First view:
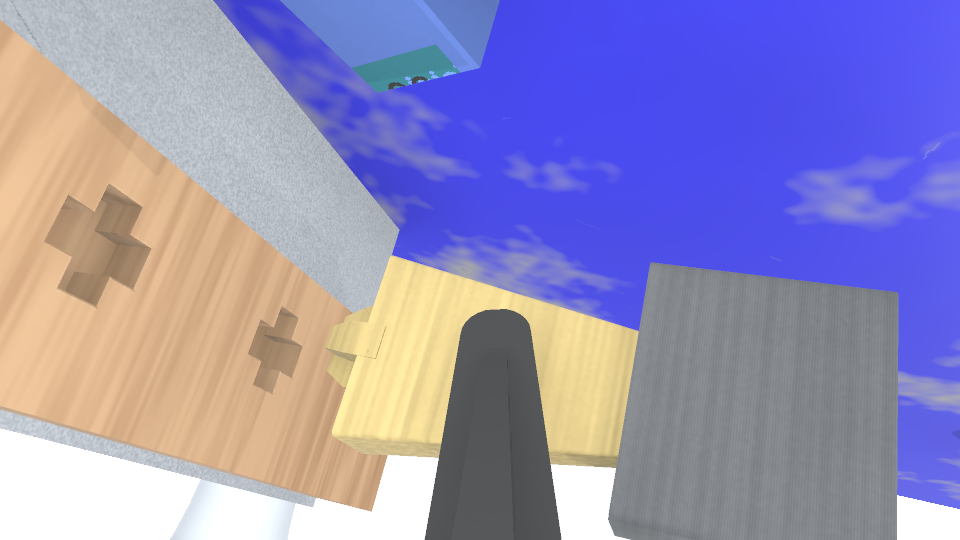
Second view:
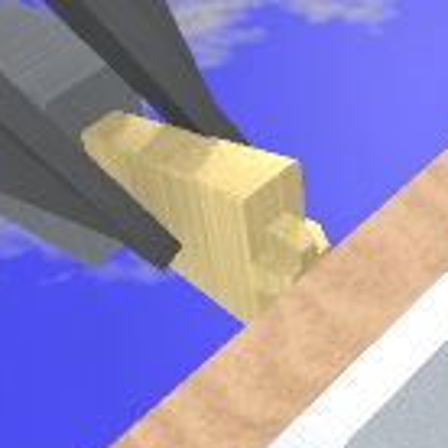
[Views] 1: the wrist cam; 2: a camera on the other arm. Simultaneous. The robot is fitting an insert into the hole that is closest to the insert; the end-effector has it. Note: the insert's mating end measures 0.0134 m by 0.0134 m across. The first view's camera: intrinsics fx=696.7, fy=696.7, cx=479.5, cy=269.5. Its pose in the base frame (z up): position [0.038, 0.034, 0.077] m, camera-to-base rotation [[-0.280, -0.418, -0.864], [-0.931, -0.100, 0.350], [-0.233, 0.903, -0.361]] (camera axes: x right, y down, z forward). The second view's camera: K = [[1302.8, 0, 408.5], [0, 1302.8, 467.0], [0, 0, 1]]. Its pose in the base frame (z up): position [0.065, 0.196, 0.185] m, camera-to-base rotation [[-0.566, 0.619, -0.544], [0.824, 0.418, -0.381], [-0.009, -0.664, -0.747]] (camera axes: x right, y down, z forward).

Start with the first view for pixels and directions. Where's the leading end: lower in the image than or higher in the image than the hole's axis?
Higher

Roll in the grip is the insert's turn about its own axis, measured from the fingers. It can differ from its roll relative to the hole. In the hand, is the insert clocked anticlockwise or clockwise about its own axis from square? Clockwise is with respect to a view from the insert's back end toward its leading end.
Anticlockwise

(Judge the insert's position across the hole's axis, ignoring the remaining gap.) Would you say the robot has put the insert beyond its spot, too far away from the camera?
No

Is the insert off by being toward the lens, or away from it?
Toward the lens, 7.7 mm.

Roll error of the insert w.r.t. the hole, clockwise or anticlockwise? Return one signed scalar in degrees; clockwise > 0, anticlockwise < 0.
+2

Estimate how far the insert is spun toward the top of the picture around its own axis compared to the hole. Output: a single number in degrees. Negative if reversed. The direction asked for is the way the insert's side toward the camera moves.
+2

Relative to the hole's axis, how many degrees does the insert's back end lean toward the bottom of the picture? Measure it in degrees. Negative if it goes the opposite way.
+1

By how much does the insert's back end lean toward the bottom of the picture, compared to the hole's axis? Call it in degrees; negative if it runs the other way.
+1

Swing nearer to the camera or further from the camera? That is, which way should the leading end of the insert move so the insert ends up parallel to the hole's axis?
Further

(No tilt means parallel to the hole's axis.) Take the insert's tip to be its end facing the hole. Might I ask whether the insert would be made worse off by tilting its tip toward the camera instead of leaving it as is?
Yes
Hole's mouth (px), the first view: (278, 349)
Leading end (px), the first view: (340, 347)
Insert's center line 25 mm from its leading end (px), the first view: (490, 374)
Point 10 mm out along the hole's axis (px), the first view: (326, 357)
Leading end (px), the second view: (311, 269)
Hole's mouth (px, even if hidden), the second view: (429, 280)
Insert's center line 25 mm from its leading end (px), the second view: (197, 209)
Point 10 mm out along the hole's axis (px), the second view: (377, 257)
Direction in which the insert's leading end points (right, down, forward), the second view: [0.79, 0.46, -0.41]
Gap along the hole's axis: 1.70 cm
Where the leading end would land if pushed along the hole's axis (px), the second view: (400, 309)
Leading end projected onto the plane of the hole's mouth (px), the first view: (253, 333)

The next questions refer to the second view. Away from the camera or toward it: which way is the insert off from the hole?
toward

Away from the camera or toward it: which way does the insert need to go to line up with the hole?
away

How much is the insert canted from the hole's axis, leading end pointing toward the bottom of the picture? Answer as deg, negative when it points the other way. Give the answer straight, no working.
+3

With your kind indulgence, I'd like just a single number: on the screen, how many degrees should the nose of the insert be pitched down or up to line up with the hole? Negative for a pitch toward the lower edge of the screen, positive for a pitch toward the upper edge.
+3°
